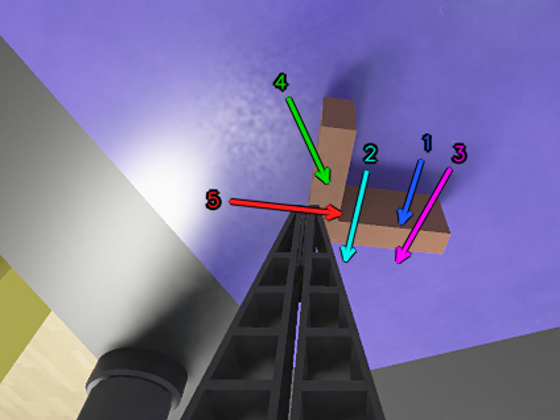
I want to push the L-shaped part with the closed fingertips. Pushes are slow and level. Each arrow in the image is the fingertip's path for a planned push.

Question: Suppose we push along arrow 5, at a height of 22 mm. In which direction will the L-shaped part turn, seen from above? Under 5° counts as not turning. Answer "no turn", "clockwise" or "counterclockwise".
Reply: counterclockwise
